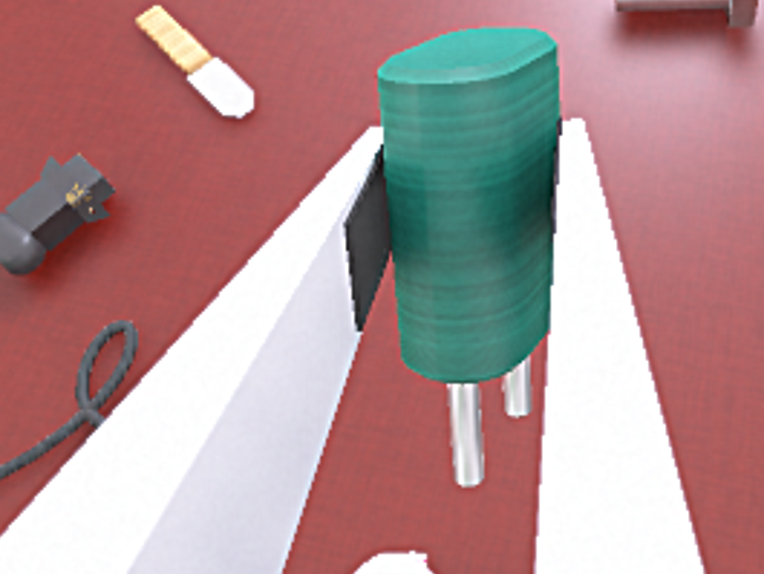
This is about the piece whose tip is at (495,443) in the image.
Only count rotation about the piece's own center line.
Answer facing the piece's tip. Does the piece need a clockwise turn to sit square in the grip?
yes
